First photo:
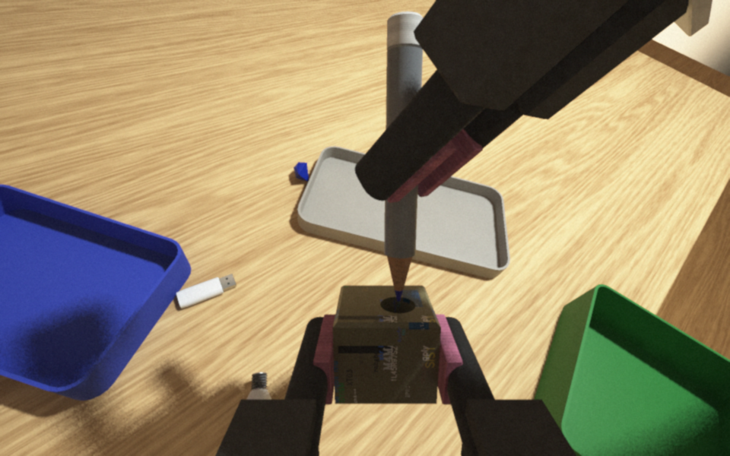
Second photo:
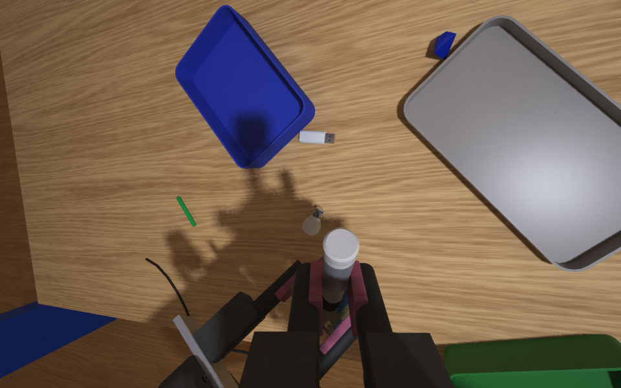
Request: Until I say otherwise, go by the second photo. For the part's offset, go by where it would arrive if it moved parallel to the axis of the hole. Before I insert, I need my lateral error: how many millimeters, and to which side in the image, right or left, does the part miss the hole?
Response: 1.6 mm, right
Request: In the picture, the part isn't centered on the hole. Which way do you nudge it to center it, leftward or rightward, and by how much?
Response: Leftward, 1.6 mm
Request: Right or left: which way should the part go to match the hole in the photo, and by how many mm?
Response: Left, 1.6 mm
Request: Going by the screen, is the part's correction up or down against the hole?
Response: The correction is down on the screen.
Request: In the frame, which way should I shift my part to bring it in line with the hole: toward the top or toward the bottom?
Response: bottom
